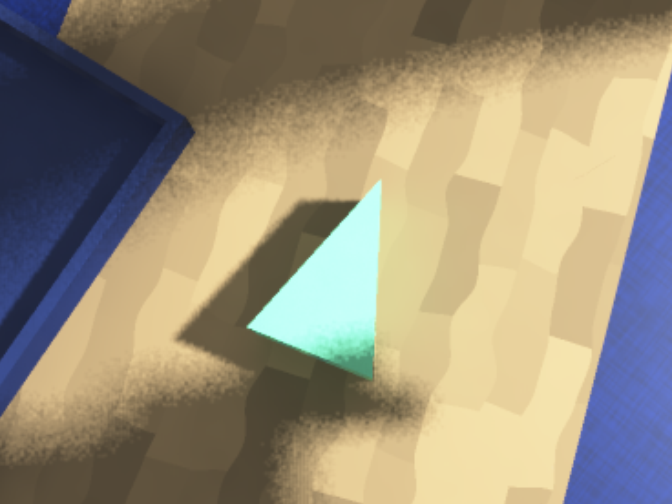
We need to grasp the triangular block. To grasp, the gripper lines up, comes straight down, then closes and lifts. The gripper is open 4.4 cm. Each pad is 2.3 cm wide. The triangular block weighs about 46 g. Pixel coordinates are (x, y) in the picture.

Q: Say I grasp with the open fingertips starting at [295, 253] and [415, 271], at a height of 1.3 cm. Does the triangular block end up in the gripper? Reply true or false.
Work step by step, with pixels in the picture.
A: Way in: clear.
The fingers overlap it by 2.2 cm from their tips.
Width at the pads: 2.7 cm
Once gripped, the pads press on it about 20° from head-on.
Weight: about 46 g
Center of mass: [336, 299], 1.4 cm horizontally from the middle of where it's gripped
The pads can hold that.
Answer: true
